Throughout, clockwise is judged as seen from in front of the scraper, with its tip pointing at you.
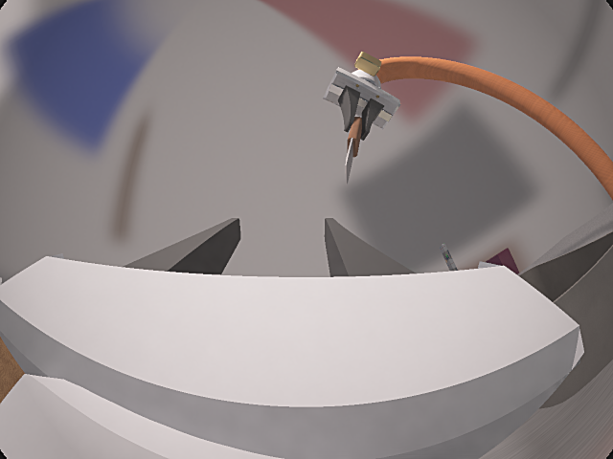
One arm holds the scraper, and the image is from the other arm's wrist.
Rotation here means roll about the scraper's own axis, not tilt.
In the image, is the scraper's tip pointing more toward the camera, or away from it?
Toward
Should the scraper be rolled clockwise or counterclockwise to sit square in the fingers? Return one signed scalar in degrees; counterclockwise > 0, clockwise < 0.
-29
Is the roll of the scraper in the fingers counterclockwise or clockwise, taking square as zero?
Counterclockwise
